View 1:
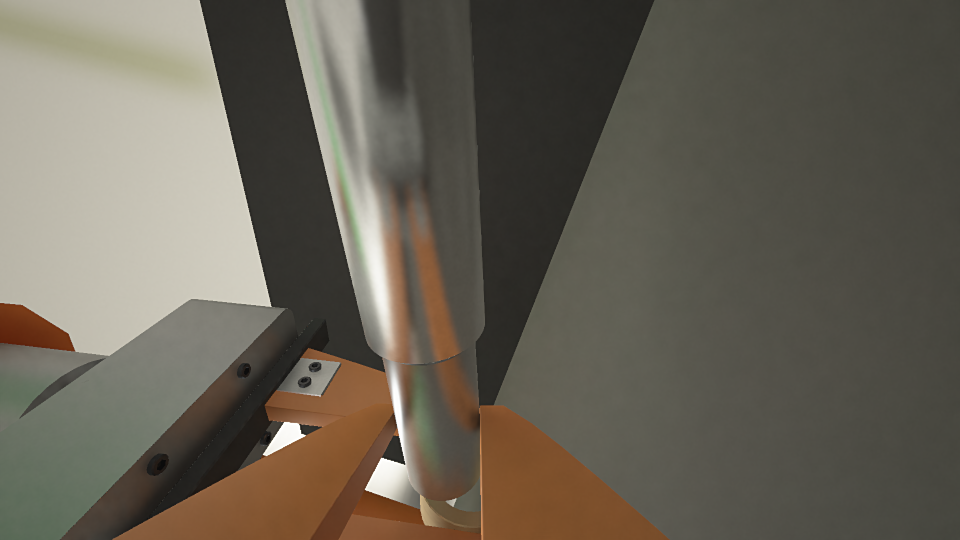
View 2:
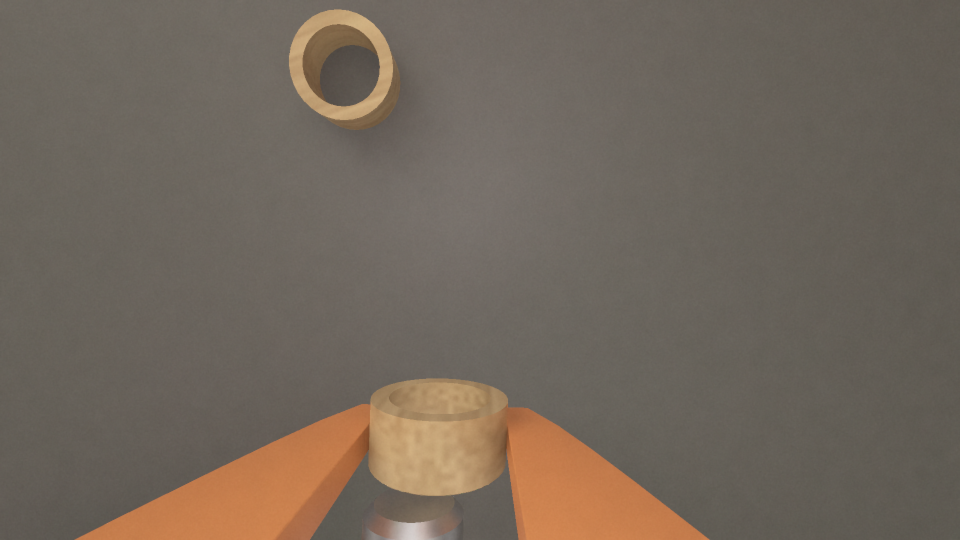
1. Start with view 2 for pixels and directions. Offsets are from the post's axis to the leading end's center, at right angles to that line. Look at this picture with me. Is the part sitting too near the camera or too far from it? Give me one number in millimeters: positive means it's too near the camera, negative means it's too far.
-5.9 mm
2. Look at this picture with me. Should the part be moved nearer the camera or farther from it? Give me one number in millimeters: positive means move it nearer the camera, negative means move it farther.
+5.9 mm
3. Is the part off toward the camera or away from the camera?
away from the camera
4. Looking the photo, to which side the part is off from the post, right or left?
Right
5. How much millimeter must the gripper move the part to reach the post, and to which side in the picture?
4.5 mm to the left
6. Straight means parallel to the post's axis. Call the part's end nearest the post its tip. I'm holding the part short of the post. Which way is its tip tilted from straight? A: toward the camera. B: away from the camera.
B
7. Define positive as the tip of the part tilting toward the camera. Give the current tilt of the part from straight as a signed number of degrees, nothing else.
-5.8
